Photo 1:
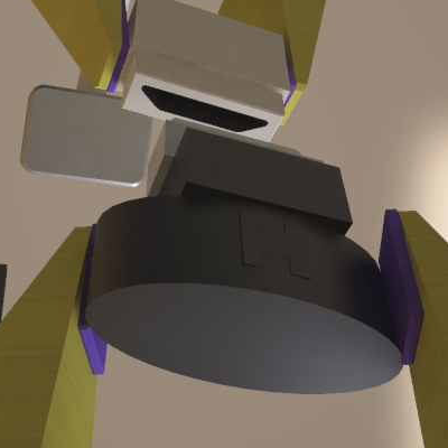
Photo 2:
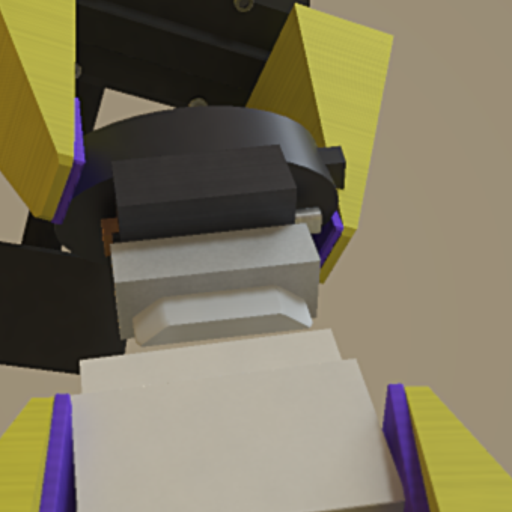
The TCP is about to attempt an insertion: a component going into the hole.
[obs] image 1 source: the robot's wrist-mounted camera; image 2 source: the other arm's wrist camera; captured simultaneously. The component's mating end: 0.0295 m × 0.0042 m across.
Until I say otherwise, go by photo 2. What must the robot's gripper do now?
Swing the component's rear end 3 deg towards the camera, pivoting on its leading end. Shift the component 4.2 mm left and 6.2 mm towards the camera. Then guide it straight in.
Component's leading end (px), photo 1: [233, 140]
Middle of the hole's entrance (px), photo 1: [202, 112]
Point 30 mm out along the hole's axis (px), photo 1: [203, 204]
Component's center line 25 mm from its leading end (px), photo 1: [240, 222]
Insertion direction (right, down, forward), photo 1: [0.02, -0.69, 0.73]
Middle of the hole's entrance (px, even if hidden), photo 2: [206, 369]
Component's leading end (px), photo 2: [225, 328]
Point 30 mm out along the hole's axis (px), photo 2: [181, 246]
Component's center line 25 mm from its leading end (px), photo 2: [203, 240]
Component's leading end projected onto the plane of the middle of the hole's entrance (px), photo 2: [240, 391]
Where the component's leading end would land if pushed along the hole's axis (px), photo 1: [231, 100]

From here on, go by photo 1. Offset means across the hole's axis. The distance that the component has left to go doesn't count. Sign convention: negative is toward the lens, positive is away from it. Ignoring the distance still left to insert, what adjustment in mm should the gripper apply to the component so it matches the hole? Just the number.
3.3

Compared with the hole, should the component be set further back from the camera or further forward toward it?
Further back

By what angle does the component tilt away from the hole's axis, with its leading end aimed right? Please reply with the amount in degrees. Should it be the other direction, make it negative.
-1
